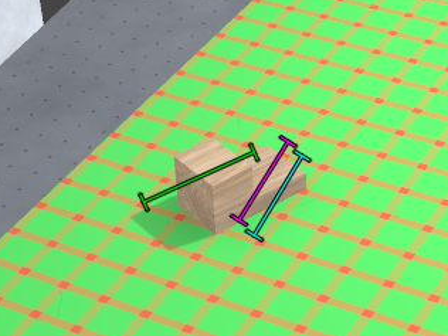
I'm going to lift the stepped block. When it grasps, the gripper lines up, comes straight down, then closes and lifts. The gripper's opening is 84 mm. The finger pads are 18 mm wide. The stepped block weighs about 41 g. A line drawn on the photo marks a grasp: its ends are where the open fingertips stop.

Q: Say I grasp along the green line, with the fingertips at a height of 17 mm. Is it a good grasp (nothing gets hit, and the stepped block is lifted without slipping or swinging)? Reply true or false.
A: true
